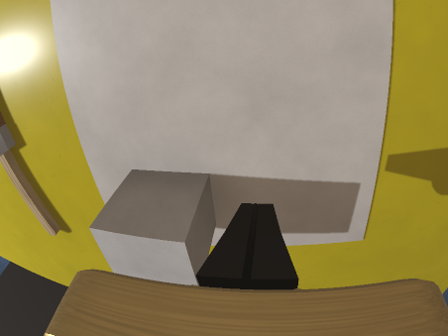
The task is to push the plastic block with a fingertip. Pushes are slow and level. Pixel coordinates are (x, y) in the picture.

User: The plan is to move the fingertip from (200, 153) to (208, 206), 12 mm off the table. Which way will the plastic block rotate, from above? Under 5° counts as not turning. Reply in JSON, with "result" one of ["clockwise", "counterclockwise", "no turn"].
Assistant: {"result": "clockwise"}
